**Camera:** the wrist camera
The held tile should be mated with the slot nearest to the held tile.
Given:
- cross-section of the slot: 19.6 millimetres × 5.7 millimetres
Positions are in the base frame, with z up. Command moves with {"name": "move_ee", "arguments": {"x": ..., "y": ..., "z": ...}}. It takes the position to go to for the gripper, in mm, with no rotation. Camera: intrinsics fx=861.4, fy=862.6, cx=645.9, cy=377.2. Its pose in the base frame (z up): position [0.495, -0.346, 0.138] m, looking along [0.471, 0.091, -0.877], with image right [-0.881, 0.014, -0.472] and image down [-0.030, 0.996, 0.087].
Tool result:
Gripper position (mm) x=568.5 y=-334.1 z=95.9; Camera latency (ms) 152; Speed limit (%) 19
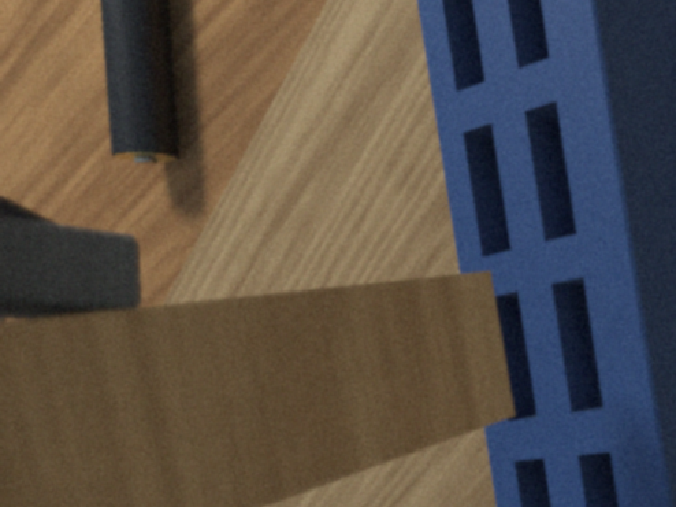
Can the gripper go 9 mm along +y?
{"name": "move_ee", "arguments": {"x": 568.5, "y": -325.1, "z": 95.9}}
